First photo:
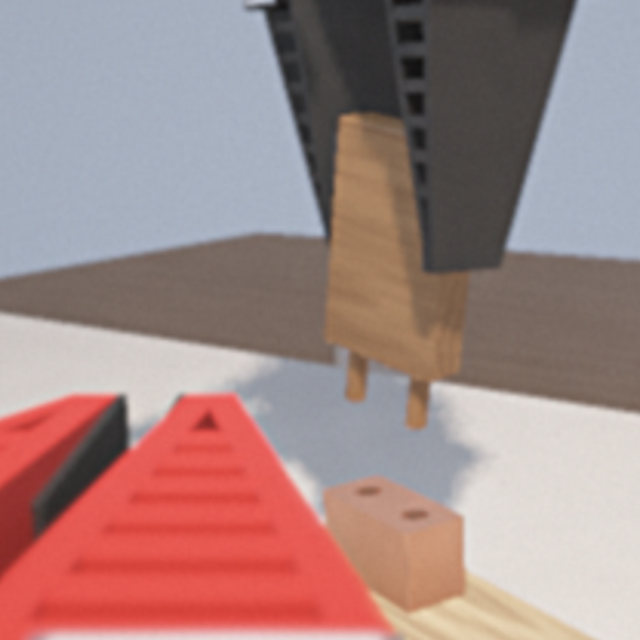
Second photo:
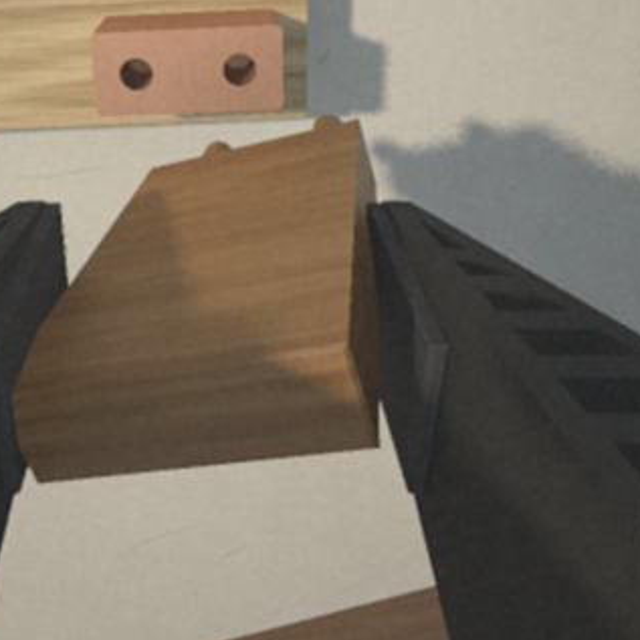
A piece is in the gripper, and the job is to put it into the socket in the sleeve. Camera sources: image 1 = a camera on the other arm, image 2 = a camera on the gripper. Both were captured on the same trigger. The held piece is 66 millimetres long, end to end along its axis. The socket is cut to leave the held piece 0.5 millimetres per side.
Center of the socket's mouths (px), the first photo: (391, 502)
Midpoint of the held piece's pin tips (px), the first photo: (384, 412)
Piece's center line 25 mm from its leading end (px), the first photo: (394, 310)
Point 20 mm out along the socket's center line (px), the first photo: (387, 413)
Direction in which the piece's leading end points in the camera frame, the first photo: [-0.10, 0.94, 0.33]
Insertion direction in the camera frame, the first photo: [0.03, 0.98, 0.19]
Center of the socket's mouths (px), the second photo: (187, 72)
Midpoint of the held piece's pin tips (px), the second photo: (273, 141)
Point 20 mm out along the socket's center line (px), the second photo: (183, 104)
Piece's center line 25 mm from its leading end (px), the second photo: (250, 208)
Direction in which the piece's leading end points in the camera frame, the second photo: [0.19, -0.40, 0.90]
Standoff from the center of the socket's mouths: 15.5 mm
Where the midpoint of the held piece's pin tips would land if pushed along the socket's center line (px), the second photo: (266, 113)
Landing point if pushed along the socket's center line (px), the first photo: (387, 477)
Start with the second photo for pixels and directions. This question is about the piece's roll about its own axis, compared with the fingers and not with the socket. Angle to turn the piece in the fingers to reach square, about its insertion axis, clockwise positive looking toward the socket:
+18.3°
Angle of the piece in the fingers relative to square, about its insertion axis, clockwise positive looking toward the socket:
-18.3°
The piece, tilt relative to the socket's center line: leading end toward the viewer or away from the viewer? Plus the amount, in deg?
0.9° toward
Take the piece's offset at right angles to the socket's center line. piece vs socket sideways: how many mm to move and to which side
13.7 mm, left
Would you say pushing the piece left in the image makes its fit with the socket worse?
No
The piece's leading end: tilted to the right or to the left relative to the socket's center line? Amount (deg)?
11.1° right
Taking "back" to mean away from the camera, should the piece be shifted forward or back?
forward
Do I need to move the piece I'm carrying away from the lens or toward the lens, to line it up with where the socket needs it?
I need to move it toward the lens.
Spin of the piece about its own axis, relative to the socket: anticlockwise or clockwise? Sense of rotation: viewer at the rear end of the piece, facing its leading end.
Anticlockwise
